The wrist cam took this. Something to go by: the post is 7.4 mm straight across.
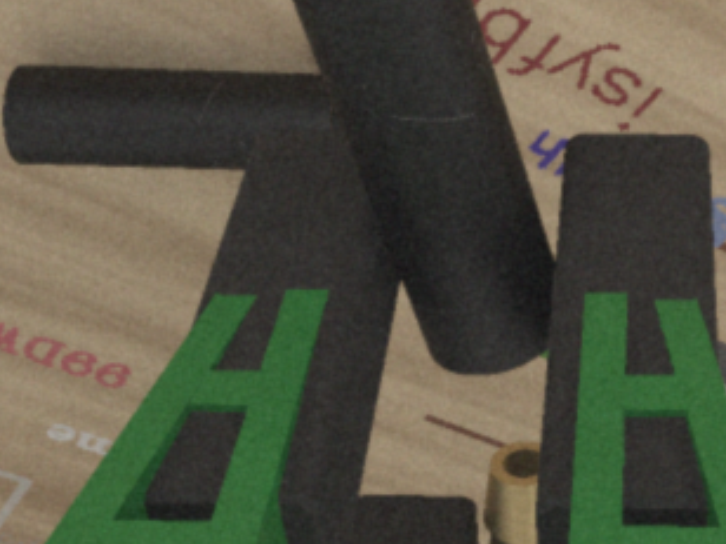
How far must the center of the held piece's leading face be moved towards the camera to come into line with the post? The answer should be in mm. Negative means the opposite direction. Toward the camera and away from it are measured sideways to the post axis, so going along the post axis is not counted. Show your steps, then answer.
Leading end at (499, 329), post at (524, 463)
Gap along the axis ≈ 14.6 mm
Pushed straight on, it lands at (506, 475)
Its miss has a component of 11.1 px nearer to the camera
Scale that way ≈ 7.91 px/mm
Offset = 11.1 / 7.91 = 1.4 mm
So: -1.4
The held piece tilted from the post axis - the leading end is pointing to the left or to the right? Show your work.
Leading end at (499, 329)
20 mm back along its center line: (423, 112)
If it were straight, that would be at (488, 96)
The difference has a component of 65.9 px to the left
At about 14.31 px/mm, that's 65.9 / 14.31 = 4.6 mm
Its tail end leans asin(4.6 / 20) = 13° that way, so its leading end points to the right
So: right
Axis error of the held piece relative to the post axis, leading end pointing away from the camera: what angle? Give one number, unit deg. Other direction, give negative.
3
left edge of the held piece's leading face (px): (429, 346)
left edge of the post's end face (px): (489, 465)
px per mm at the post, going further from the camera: 7.8
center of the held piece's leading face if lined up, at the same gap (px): (518, 317)
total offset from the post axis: 2.1 mm
